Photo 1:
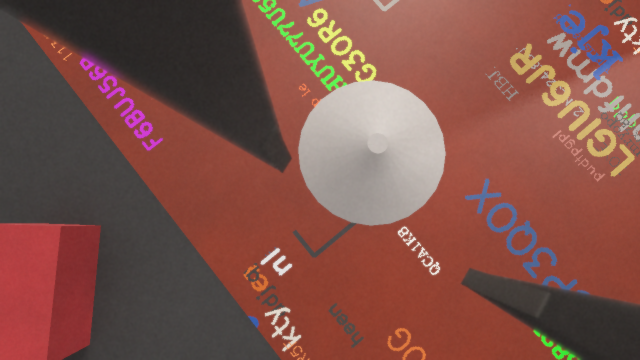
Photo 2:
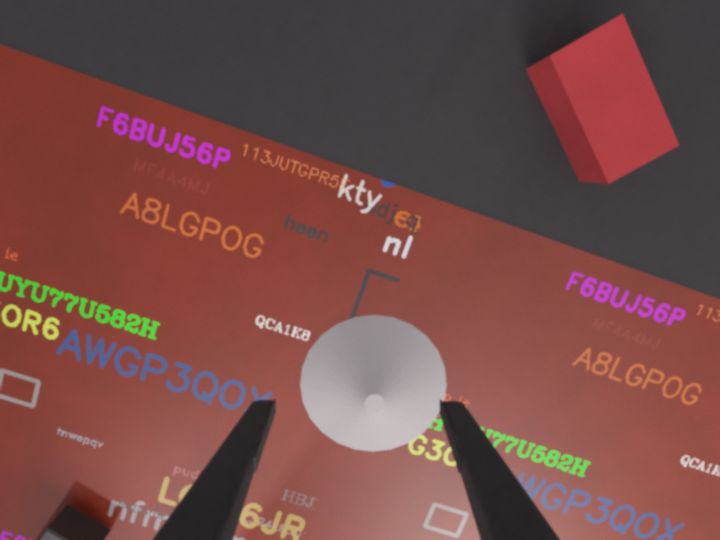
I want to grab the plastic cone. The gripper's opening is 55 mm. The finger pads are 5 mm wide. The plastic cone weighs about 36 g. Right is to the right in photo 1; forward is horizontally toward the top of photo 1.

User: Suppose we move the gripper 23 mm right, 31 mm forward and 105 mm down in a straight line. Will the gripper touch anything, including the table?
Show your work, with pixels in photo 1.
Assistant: Path of the gripper's tip: (374, 219) to (388, 164)
Height above the table: 100 mm to -5 mm
After 92 mm, a finger hits the plastic cone at (341, 137).
Answer: Yes.
